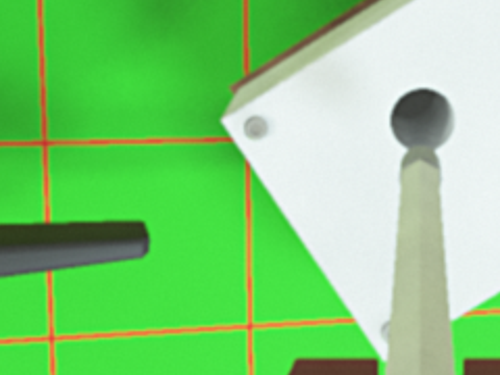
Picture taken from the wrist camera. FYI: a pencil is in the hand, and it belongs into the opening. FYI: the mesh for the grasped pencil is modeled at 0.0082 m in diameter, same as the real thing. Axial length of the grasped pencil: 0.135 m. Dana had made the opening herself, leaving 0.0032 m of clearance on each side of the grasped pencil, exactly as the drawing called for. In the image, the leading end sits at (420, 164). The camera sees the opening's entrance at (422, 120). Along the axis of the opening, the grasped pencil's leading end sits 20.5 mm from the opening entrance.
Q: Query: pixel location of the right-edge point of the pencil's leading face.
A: (436, 164)

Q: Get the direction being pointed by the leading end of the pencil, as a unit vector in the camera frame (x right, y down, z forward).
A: [0.00, -0.21, 0.98]

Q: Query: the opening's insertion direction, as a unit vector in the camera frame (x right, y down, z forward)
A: [-0.09, -0.20, 0.98]

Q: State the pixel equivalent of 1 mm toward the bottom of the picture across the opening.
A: 4.5

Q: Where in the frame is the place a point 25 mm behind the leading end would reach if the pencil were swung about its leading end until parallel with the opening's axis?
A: (432, 194)

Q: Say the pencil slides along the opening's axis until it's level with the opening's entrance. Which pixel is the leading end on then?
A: (412, 144)

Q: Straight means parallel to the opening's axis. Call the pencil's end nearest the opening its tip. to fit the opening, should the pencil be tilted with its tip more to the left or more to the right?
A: left

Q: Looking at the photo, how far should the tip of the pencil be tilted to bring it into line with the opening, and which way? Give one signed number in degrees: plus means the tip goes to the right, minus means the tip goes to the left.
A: -5.0°

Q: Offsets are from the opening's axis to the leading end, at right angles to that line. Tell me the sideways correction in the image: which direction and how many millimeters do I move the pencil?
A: Right, 2.3 mm

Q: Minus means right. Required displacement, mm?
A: -2.3 mm

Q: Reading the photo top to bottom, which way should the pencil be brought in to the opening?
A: Toward the top

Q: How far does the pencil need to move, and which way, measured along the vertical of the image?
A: 5.3 mm toward the top

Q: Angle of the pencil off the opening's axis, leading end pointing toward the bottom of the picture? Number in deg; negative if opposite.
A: -0.6

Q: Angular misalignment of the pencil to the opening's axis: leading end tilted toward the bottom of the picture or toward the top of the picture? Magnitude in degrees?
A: 0.6° up
